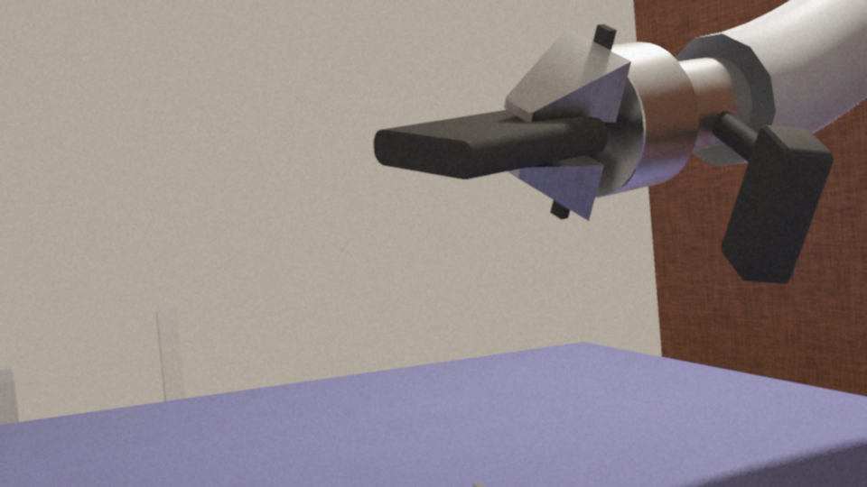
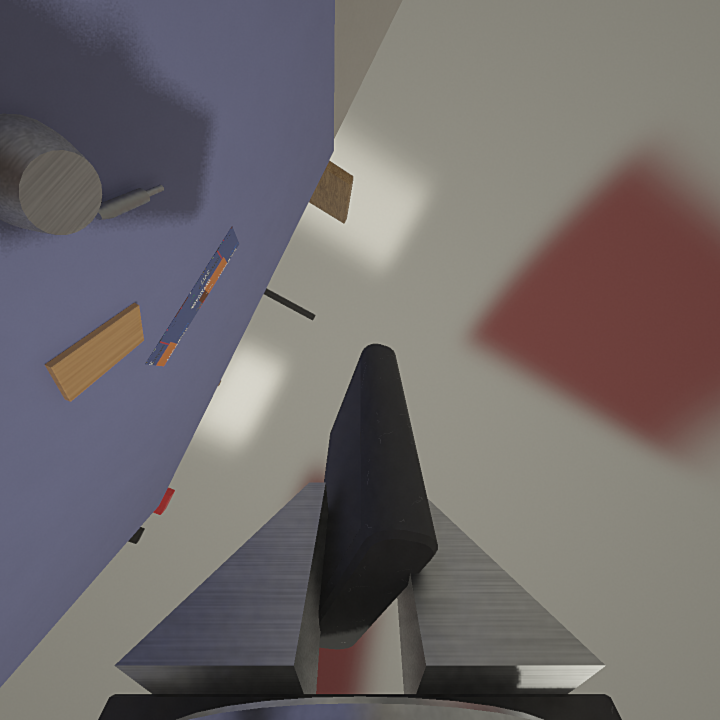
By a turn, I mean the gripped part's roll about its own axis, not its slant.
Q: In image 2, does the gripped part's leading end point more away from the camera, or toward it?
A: Away
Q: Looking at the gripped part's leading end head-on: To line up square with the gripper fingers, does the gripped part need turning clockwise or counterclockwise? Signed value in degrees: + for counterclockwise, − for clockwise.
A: -19
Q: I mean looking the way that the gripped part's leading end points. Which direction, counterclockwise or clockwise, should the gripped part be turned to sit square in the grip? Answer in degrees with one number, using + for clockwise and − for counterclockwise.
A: -19
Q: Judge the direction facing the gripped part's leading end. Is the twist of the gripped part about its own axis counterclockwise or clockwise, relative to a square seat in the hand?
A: Counterclockwise
